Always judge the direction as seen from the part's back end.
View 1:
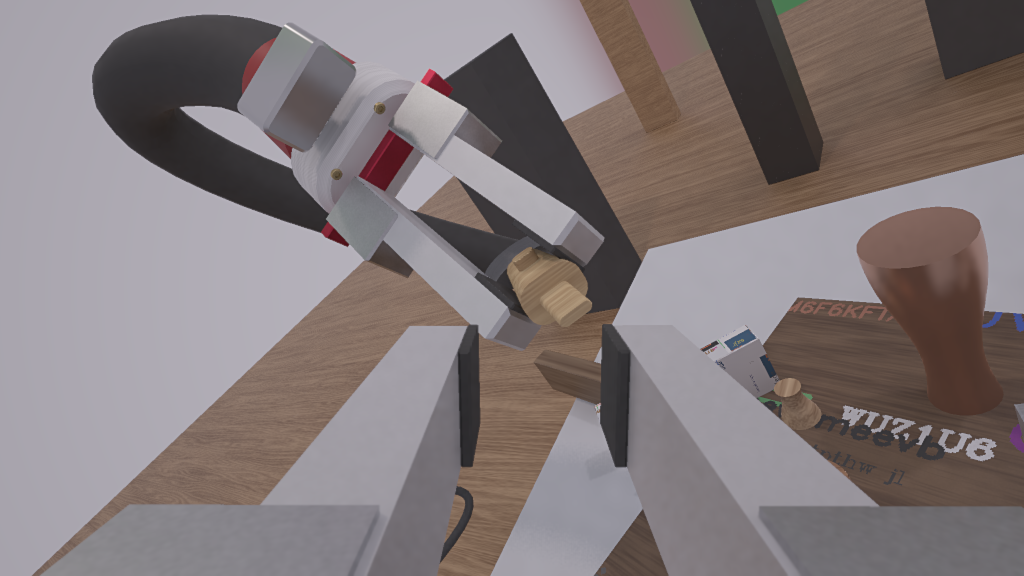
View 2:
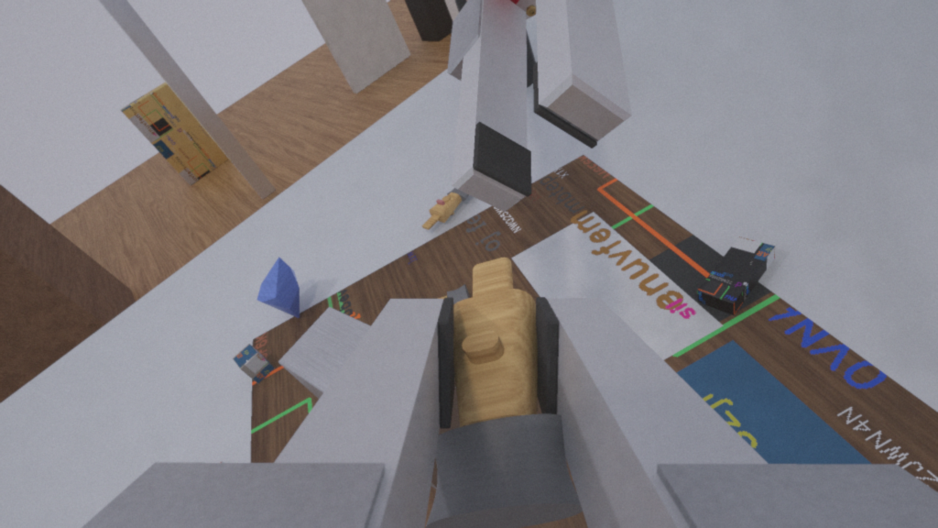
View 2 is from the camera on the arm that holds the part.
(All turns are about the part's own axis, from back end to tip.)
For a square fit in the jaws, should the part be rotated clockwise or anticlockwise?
clockwise
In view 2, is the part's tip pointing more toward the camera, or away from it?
away
